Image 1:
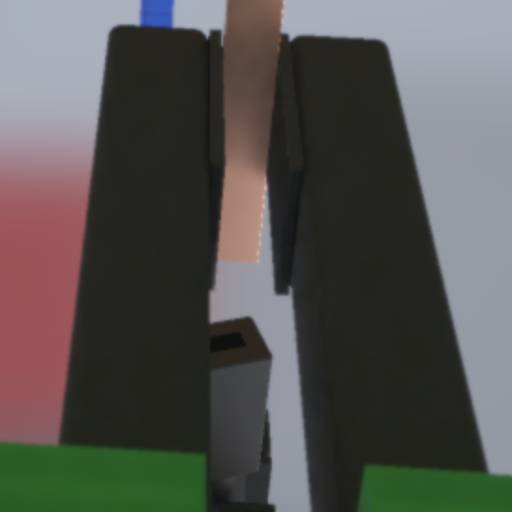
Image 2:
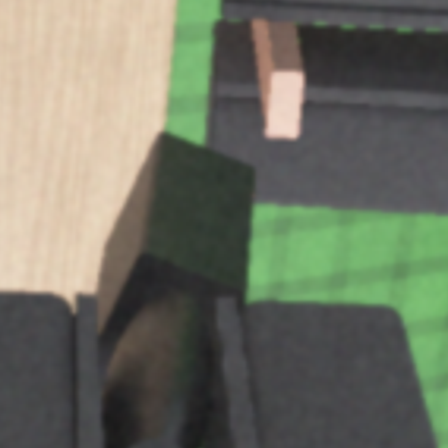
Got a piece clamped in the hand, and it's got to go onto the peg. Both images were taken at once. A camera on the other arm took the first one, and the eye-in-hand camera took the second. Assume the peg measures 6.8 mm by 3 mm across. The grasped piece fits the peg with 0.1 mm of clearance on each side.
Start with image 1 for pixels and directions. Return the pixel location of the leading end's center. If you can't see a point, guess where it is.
[221, 342]
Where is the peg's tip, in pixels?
[231, 254]
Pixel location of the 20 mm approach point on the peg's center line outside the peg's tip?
[221, 372]
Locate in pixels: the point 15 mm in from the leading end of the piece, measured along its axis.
[213, 415]
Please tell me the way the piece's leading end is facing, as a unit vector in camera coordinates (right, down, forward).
[0.04, -0.85, -0.52]
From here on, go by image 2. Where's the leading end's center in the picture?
[179, 208]
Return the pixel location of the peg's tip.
[284, 104]
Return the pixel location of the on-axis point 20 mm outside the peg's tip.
[298, 194]
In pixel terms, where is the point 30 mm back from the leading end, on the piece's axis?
[157, 377]
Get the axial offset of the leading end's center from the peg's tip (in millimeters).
23.4 mm
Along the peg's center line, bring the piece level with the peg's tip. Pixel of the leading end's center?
[174, 102]
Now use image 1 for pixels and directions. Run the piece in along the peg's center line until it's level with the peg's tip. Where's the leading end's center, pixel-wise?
[232, 210]
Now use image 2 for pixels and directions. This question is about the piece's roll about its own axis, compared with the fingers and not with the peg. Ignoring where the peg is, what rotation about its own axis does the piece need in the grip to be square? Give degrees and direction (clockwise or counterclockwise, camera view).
19° counterclockwise
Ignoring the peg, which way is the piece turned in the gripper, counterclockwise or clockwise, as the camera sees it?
It's turned clockwise in the gripper.
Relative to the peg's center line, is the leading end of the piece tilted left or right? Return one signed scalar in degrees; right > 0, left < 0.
4
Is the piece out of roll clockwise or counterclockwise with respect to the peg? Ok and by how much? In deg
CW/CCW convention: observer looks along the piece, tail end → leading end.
clockwise, 19°
